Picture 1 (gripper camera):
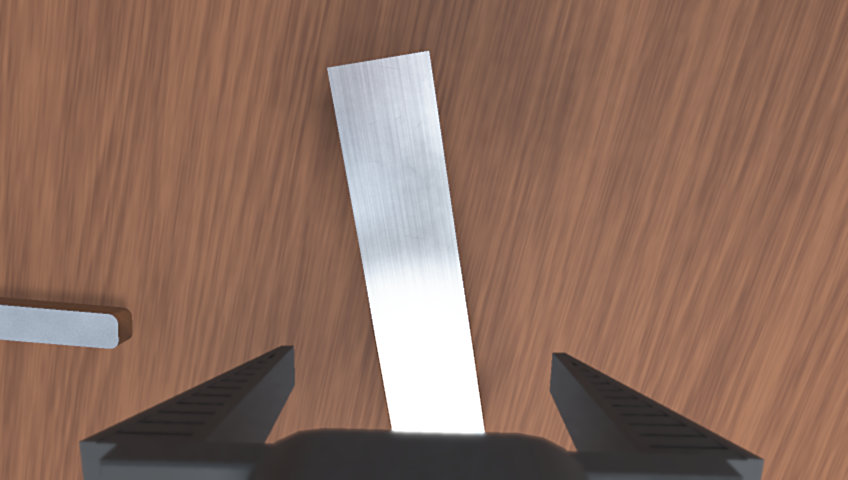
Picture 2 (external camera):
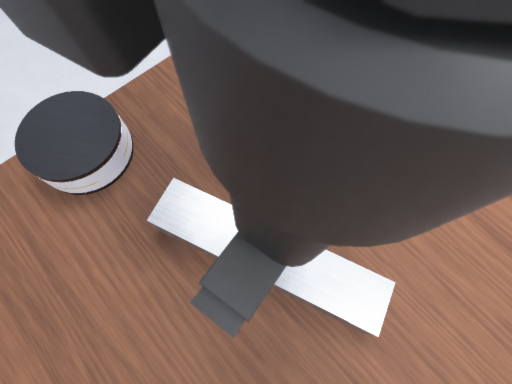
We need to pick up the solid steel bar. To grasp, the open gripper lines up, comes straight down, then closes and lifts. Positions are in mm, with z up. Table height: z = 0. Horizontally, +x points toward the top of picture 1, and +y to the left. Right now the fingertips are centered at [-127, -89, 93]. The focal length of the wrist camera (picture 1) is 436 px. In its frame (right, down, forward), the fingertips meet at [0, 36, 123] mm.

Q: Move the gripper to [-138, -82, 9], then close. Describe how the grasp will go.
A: It swings in the fingers, since they grip too far from its center of mass.
